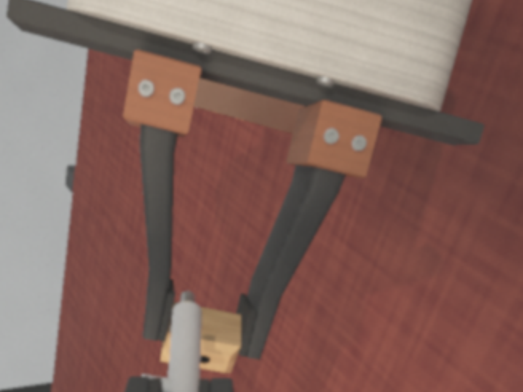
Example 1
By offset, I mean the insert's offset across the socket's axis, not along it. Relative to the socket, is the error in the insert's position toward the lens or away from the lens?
Toward the lens

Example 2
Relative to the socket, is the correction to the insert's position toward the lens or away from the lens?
Away from the lens

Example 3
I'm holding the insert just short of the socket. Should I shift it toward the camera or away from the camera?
I should shift it away from the camera.

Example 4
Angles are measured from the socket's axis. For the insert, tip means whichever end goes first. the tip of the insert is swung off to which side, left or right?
left

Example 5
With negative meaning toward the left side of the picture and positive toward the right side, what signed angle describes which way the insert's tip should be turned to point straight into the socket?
+2.1°

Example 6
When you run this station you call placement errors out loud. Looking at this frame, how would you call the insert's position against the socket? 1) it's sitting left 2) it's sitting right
1

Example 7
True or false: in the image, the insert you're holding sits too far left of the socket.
True
